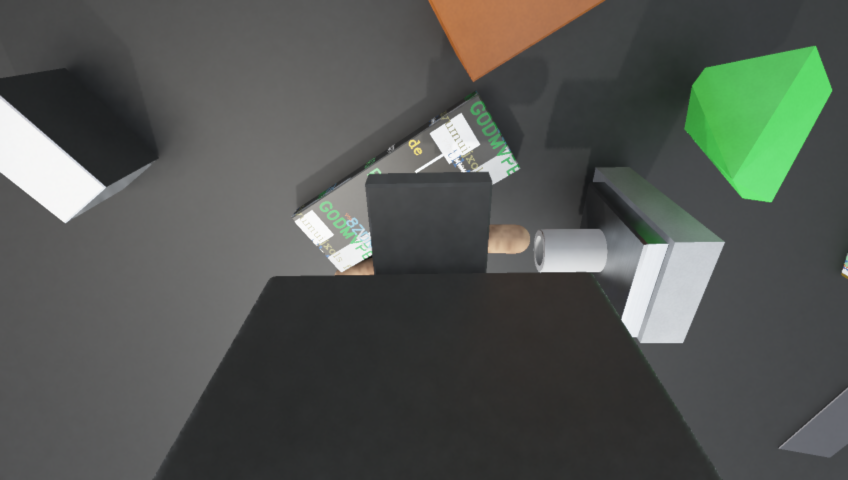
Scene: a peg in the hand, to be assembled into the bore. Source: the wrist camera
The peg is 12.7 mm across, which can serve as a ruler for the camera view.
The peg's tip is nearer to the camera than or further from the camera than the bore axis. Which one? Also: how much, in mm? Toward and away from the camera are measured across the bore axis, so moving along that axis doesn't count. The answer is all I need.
Nearer, 9 mm
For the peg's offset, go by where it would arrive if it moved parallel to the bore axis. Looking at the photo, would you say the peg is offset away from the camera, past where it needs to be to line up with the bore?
No
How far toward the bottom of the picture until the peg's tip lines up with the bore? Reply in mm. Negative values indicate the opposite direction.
5
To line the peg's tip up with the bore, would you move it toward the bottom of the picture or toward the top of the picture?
Down
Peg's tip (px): (529, 239)
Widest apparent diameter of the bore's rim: 30 px
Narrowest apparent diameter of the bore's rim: 8 px
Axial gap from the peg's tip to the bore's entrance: 7 mm
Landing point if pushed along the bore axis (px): (544, 239)
